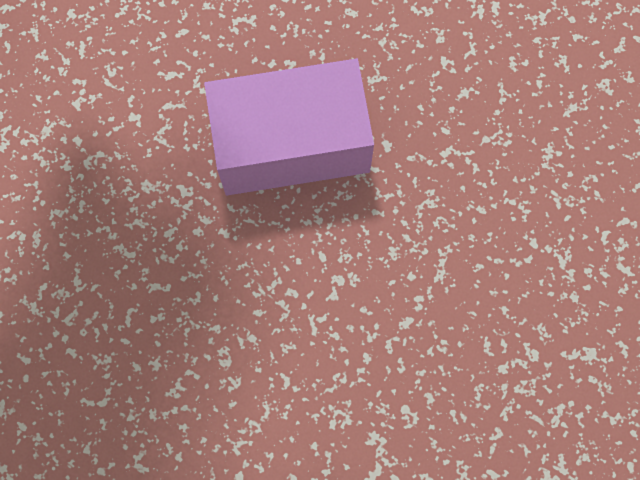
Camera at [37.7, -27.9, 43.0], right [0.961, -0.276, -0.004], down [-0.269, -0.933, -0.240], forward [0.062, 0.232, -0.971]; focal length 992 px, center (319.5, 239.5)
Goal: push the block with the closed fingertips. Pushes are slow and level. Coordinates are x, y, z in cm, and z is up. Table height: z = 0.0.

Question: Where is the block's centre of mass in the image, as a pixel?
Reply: [289, 128]
